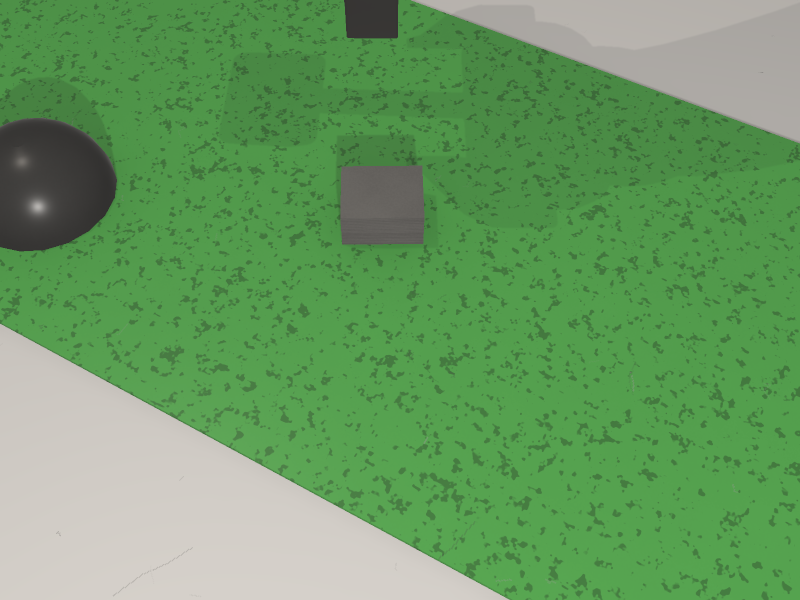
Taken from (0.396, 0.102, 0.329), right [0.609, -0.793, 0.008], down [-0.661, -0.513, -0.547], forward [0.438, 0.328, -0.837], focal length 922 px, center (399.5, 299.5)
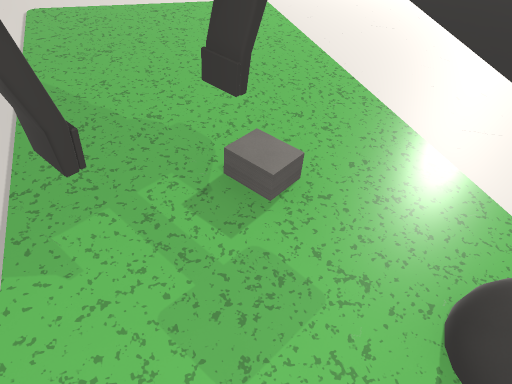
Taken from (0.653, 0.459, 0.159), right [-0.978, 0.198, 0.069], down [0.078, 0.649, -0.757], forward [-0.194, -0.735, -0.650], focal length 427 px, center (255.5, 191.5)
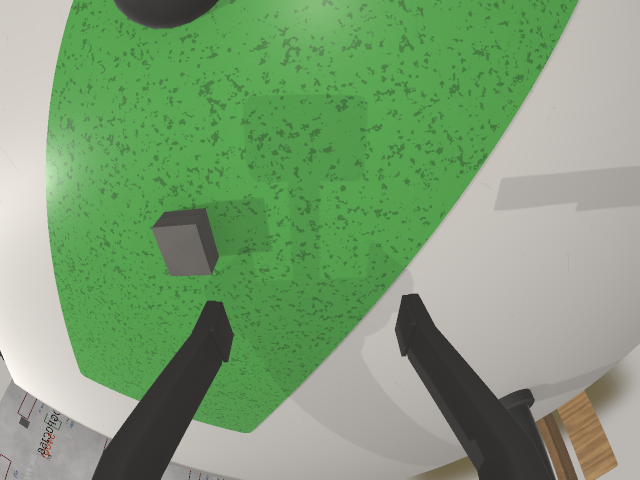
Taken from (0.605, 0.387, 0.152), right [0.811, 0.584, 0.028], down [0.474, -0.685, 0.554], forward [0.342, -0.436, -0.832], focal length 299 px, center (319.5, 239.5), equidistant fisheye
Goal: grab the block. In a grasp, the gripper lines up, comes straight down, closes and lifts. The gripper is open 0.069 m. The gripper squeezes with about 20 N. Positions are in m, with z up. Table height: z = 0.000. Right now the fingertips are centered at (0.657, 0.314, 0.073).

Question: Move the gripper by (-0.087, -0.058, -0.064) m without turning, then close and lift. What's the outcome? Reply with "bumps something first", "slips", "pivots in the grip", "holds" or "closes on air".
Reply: bumps something first

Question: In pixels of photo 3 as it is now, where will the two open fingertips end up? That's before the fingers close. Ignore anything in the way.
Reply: (105, 232) and (193, 227)

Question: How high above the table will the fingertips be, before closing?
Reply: 0.009 m
